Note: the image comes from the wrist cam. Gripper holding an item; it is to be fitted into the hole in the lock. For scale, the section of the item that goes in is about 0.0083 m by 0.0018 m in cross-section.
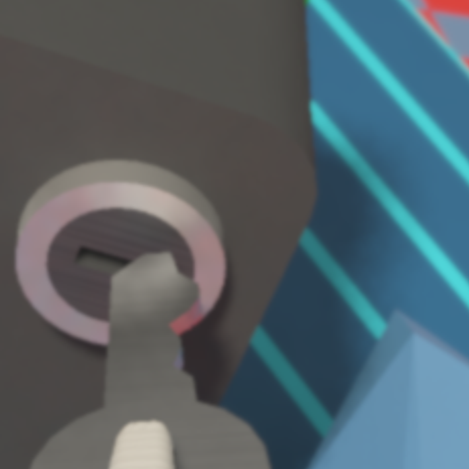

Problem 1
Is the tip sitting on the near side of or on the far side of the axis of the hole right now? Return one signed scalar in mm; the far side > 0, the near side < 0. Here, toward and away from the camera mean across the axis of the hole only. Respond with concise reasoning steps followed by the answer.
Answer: Tip at (158, 261), hole at (120, 267)
Gap along the axis ≈ 2.2 mm
Pushed straight in, it lands at (158, 246)
Its miss has a component of 22.4 px to the near side
Scale that way ≈ 8.19 px/mm
Offset = 22.4 / 8.19 = 2.7 mm
Answer: -2.7
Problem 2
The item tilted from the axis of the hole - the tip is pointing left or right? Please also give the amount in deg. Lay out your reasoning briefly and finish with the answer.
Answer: Tip at (158, 261)
20 mm back along its center line: (153, 407)
If it were straight, that would be at (153, 402)
The difference has a component of 0.2 px left
At about 11.4 px/mm, that's 0.2 / 11.4 = 0.0 mm
Its back end leans asin(0.0 / 20) = 0° that way
Answer: 0 deg
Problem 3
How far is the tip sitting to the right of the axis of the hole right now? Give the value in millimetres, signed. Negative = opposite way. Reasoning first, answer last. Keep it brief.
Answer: Tip at (158, 261), hole at (120, 267)
Gap along the axis ≈ 2.2 mm
Pushed straight in, it lands at (158, 246)
Its miss has a component of 36.9 px right
Scale that way ≈ 10.46 px/mm
Offset = 36.9 / 10.46 = 3.5 mm
Answer: 3.5
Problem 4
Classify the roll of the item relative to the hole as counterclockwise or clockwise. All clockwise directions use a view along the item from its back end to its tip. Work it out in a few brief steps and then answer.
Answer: Across its tip, its midline runs from (145, 261) to (171, 260)
Matched to the hole, that would run from (145, 257) to (170, 264)
So it's rolled about 26° counterclockwise
Answer: counterclockwise
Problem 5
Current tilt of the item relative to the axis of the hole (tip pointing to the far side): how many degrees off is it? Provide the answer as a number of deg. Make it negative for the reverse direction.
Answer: -2
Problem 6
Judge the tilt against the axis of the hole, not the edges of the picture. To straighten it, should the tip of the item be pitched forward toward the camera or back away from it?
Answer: The tip should be pitched back away from the camera.
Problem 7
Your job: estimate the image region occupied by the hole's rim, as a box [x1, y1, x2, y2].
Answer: [73, 245, 168, 288]
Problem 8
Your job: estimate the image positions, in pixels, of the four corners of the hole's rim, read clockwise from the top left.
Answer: (80, 245), (168, 270), (160, 288), (73, 263)
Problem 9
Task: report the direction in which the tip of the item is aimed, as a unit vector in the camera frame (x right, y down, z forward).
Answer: [-0.06, -0.73, 0.68]
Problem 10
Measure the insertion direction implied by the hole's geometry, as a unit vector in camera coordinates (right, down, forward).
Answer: [-0.06, -0.72, 0.70]
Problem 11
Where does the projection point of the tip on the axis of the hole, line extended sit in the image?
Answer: (120, 281)
